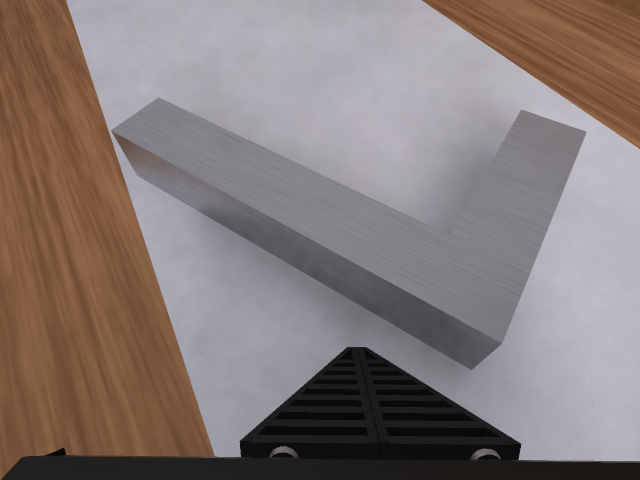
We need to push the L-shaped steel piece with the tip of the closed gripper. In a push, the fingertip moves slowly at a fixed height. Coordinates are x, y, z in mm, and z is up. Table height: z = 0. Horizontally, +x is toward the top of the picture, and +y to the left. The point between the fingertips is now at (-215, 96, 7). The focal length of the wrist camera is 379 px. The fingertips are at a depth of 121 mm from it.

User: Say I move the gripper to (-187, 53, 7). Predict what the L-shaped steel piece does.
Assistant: It slides, and turns counterclockwise by about 15° (seen from above).

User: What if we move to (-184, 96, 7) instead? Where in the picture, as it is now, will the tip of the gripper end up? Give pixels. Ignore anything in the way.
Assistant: (352, 276)

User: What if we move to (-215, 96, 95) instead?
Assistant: (404, 151)

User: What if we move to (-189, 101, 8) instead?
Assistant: (337, 287)
